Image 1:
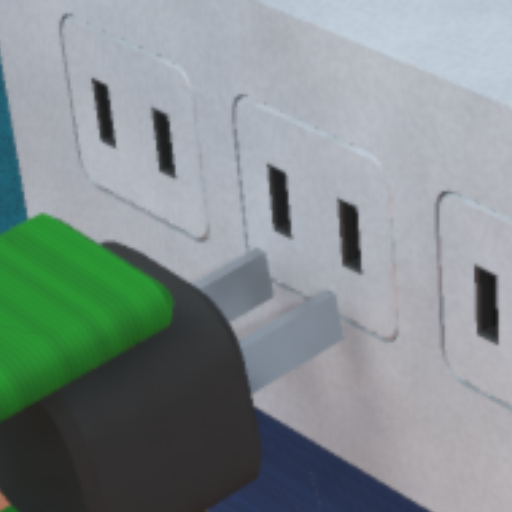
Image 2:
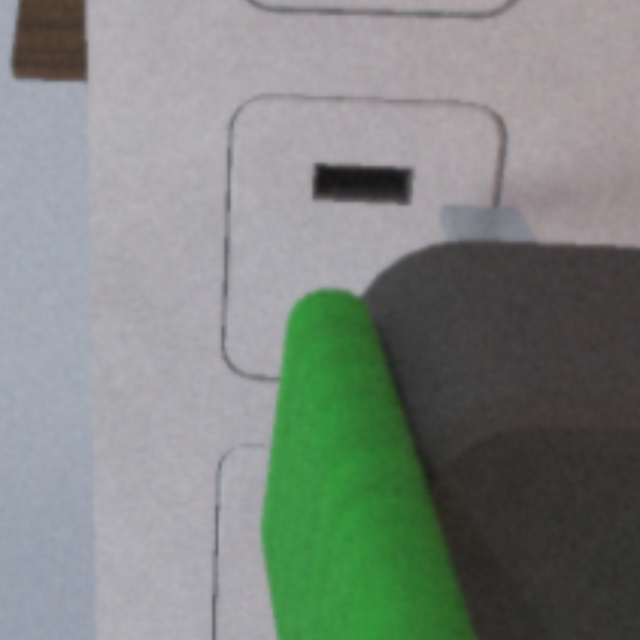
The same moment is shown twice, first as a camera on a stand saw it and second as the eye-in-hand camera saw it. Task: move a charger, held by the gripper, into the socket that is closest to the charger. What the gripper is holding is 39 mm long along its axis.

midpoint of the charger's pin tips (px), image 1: [302, 291]
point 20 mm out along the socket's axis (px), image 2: [361, 374]
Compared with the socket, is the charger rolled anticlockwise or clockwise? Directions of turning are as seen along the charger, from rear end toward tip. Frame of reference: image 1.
clockwise
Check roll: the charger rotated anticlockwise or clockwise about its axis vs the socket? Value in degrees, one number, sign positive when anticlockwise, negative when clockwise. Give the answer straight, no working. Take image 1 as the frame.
-3
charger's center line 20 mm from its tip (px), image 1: [163, 372]
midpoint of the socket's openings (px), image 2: [357, 250]
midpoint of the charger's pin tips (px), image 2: [464, 278]
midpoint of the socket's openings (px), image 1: [314, 218]
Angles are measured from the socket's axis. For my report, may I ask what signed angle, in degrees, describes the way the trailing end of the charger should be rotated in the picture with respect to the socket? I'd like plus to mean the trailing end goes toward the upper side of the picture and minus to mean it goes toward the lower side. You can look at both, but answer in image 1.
+7°
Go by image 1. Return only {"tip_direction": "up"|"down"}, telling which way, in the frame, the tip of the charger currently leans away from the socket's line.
{"tip_direction": "up"}
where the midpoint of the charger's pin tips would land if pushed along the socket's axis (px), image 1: [312, 287]
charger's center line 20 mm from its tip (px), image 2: [524, 410]
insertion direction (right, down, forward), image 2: [0.14, -0.49, 0.86]
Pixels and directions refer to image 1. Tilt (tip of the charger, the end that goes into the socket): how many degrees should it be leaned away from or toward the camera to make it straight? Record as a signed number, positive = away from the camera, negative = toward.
4°
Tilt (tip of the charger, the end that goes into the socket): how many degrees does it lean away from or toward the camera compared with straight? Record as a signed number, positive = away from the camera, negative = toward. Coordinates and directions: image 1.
-4°
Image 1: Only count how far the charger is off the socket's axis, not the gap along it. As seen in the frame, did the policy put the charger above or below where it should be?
Below
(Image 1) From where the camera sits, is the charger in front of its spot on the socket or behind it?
behind
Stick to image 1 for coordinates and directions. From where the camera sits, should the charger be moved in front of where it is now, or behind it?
in front
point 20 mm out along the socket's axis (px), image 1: [168, 275]
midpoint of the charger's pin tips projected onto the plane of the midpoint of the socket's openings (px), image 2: [463, 269]
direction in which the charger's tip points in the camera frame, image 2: [0.00, -0.49, 0.87]
